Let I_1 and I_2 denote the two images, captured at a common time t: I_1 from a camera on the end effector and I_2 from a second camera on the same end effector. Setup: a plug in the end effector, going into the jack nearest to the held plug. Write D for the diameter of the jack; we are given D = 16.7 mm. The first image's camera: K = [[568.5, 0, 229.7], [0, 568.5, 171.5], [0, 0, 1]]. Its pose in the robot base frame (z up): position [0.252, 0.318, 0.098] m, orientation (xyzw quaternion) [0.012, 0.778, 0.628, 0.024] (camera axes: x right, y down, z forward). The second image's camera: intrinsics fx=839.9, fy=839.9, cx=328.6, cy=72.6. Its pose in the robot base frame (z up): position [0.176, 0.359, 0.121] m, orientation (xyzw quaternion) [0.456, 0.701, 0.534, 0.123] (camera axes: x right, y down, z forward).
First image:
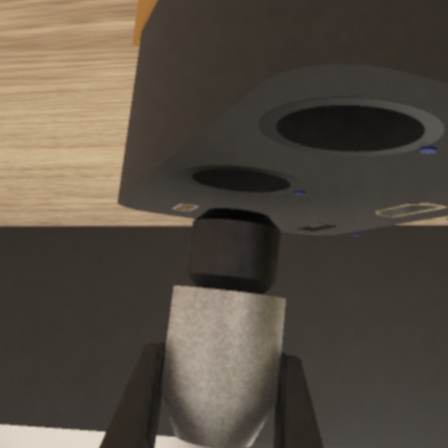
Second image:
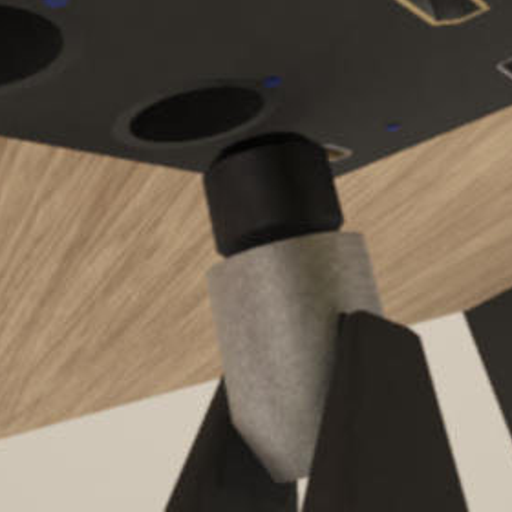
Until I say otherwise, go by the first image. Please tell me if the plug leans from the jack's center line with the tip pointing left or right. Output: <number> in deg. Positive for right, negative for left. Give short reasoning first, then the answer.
Tip at (238,214)
30 mm back along its center line: (219,388)
If it were straight, that would be at (222,389)
The difference has a component of 3.5 px left
At about 5.92 px/mm, that's 3.5 / 5.92 = 0.6 mm
Its rear end leans asin(0.6 / 30) = 1° that way, so its tip points right
Answer: 1

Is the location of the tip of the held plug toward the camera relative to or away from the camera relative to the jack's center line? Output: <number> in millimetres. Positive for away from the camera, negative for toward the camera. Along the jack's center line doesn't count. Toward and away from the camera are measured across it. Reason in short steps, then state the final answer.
The first image: tip at (238,214), jack at (240,181)
The second image: tip at (260,148), jack at (197,115)
Let g be the gap along the axis, d the offset away from the first image's camera, and s the offset to the right in the first image
s ≈ 0.0 mm
In the first image it looks 6.0 mm out along the axis: 0.98 g + 0.22 d = 6.0
In the second image it looks 6.9 mm across the axis (right is positive): 0.82 d + 0.58 s = 6.9
Solving: g = 4.2 mm, d = 8.4 mm
Answer: 8.4
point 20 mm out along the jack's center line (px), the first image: (230,302)
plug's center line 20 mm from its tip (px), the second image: (296,305)
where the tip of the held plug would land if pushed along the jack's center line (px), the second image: (253,117)
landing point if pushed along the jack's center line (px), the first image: (240,191)
